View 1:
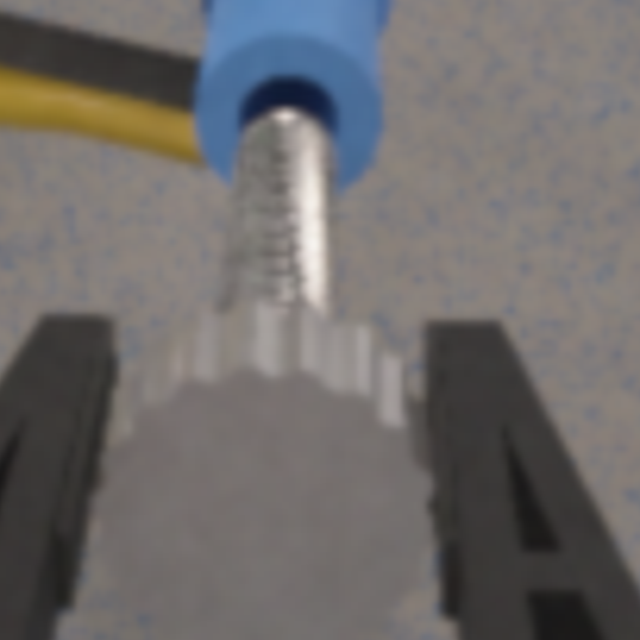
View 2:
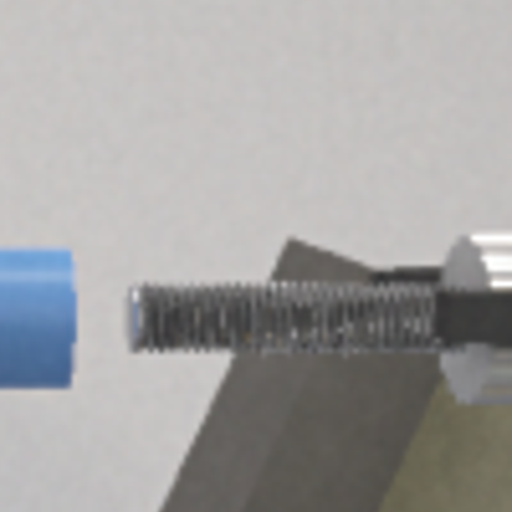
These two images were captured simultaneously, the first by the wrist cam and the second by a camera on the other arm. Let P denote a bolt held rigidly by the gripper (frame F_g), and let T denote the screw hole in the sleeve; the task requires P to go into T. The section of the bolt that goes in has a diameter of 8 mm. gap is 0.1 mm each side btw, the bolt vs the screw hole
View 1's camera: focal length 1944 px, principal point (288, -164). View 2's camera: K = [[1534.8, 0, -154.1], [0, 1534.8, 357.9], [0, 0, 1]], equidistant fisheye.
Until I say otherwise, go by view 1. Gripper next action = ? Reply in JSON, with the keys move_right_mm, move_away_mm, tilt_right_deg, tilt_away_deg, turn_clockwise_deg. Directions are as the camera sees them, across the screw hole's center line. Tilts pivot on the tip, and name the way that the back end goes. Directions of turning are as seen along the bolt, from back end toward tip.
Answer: {"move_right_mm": 0.0, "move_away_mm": 0.0, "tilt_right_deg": 0, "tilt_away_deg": 0, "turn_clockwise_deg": 0}
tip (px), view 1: (286, 158)
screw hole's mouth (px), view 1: (288, 121)
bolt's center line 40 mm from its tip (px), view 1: (267, 460)
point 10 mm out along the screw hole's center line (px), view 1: (284, 176)
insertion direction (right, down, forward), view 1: [0.03, -0.28, 0.96]
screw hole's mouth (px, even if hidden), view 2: (68, 317)
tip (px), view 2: (130, 318)
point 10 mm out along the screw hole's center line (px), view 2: (159, 318)
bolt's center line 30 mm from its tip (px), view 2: (393, 319)
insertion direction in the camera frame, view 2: [-1.00, 0.00, 0.04]
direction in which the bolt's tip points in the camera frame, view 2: [-1.00, 0.00, 0.04]
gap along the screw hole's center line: 6.8 mm
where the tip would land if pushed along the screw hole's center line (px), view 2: (68, 317)
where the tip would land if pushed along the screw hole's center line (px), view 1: (288, 121)
